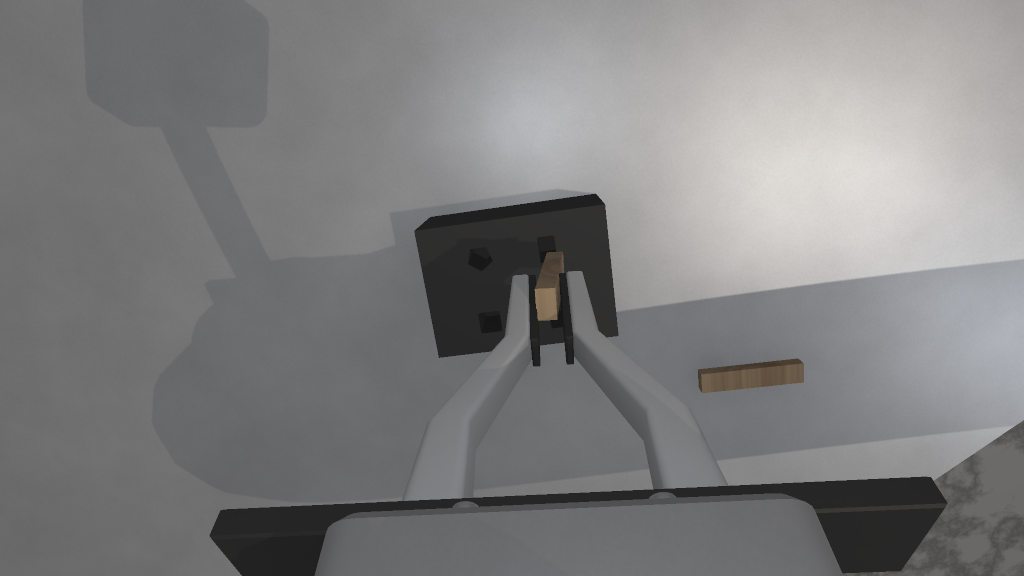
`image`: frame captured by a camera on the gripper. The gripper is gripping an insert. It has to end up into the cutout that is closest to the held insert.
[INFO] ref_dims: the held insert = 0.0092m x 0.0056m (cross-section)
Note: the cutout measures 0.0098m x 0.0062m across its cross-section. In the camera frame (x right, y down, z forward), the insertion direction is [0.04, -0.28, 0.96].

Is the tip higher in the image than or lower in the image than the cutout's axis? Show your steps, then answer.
Tip at (555, 264), cutout at (547, 249)
Gap along the axis ≈ 12.4 mm
Pushed straight in, it lands at (554, 256)
Its miss has a component of 7.3 px down in the image
Scale that way ≈ 2.68 px/mm
Offset = 7.3 / 2.68 = 2.7 mm
Answer: lower
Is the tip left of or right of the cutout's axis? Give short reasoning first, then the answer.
Tip at (555, 264), cutout at (547, 249)
Gap along the axis ≈ 12.4 mm
Pushed straight in, it lands at (554, 256)
Its miss has a component of 7.5 px right
Scale that way ≈ 2.75 px/mm
Offset = 7.5 / 2.75 = 2.7 mm
Answer: right
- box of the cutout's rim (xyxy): [536, 235, 557, 263]
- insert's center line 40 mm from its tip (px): (546, 300)
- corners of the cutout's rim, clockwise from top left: (536, 237), (554, 235), (557, 261), (540, 263)
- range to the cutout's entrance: 20.9 cm
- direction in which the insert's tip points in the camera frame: [0.13, -0.29, 0.95]
